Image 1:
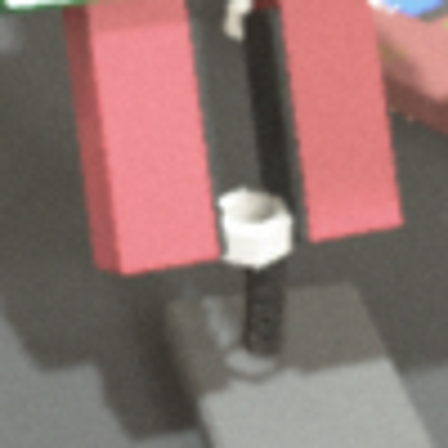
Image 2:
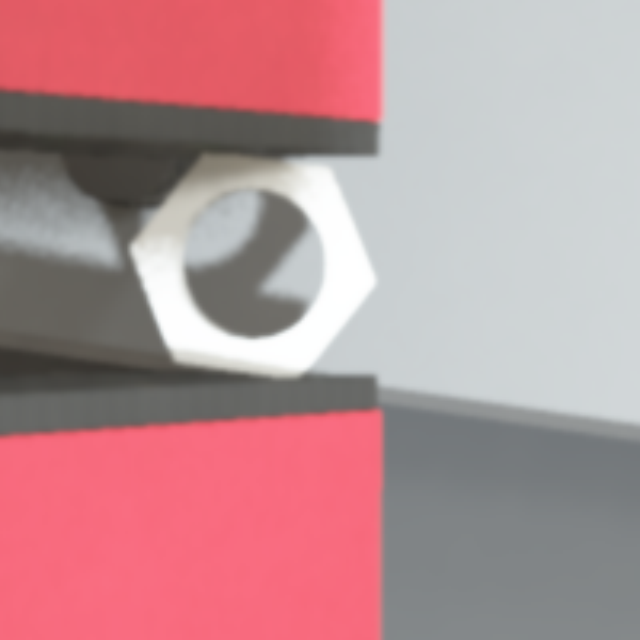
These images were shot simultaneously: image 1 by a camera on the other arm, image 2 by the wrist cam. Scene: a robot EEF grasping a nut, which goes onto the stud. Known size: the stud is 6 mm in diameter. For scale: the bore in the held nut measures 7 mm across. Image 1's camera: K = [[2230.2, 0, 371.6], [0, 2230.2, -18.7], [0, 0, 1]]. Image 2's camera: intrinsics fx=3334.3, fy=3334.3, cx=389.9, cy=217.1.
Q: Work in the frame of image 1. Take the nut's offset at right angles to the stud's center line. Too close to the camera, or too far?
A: Too close.
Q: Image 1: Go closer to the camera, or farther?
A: Farther.
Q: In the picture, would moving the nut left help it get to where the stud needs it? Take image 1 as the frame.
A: No
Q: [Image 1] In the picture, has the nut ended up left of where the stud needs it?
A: Yes
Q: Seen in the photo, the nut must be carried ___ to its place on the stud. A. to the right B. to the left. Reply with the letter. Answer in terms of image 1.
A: A
